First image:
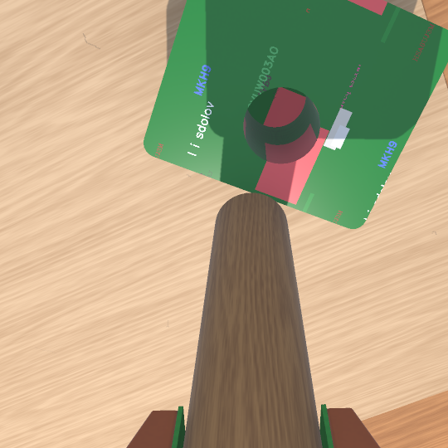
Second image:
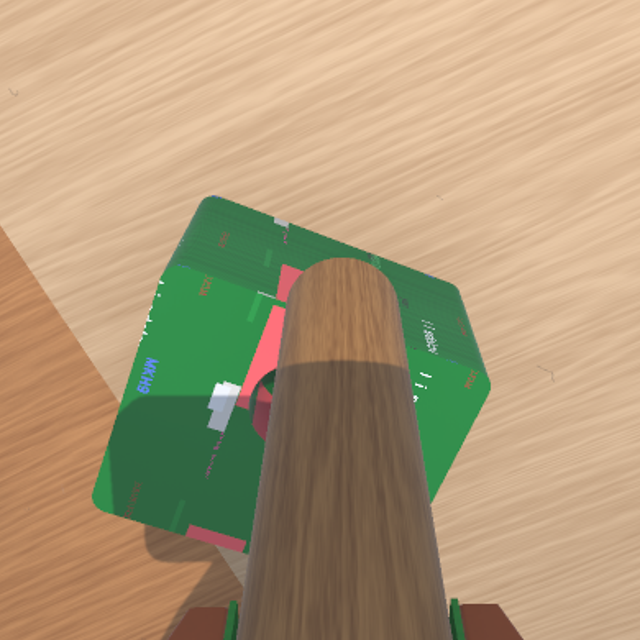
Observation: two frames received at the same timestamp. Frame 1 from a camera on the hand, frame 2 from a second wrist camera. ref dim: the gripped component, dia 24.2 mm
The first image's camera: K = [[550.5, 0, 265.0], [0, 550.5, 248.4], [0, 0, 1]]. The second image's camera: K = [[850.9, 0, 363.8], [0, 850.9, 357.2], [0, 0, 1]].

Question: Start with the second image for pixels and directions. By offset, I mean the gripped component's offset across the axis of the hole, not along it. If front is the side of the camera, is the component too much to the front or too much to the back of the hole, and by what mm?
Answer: Too much to the front, 31.3 mm.
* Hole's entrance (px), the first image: [281, 126]
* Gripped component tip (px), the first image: [251, 226]
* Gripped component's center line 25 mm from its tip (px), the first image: [251, 261]
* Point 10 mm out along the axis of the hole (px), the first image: [283, 134]
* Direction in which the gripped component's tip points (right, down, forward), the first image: [-0.03, -0.44, 0.90]
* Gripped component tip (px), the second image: [342, 311]
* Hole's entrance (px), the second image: [300, 409]
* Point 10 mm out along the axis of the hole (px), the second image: [299, 431]
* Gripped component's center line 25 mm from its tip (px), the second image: [342, 362]
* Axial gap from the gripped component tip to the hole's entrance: 11.6 mm
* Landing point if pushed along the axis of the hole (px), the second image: [342, 291]
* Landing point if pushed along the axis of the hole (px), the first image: [251, 213]
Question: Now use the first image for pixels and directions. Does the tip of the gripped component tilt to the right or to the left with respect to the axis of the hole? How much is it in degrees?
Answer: 0.0 deg
